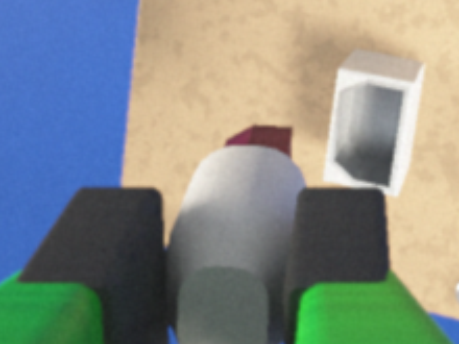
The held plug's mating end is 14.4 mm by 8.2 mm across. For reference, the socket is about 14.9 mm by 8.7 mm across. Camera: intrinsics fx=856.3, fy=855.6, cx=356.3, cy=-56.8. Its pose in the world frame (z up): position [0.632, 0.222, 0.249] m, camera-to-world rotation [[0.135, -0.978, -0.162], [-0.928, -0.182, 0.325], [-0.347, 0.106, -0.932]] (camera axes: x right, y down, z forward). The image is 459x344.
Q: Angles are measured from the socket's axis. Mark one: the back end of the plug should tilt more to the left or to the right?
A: left
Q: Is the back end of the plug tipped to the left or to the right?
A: right
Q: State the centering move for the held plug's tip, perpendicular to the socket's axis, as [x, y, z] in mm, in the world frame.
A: [1.1, -10.1, -1.5]
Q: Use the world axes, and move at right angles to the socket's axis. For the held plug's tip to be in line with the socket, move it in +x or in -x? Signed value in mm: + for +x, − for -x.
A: 1.1
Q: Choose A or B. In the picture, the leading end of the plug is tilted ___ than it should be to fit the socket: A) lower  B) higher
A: B
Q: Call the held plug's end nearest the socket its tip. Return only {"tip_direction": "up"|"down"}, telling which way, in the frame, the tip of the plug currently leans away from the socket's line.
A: {"tip_direction": "up"}
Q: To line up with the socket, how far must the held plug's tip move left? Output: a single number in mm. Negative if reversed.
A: -10.2
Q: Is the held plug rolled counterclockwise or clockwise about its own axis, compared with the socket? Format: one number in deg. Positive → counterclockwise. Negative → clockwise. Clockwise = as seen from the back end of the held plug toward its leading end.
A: 4
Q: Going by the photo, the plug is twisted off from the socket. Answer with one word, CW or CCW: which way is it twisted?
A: CCW
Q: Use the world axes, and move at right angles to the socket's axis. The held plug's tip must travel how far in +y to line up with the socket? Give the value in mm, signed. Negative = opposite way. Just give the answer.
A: -10.1
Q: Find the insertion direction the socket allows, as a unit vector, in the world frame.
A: [0.00, 0.15, -0.99]
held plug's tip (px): (258, 177)
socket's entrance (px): (367, 133)
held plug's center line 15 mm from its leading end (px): (242, 240)
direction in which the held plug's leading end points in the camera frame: [0.00, -0.19, 0.98]
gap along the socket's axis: 19.1 mm
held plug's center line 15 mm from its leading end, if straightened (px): (214, 232)
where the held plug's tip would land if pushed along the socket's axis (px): (299, 126)
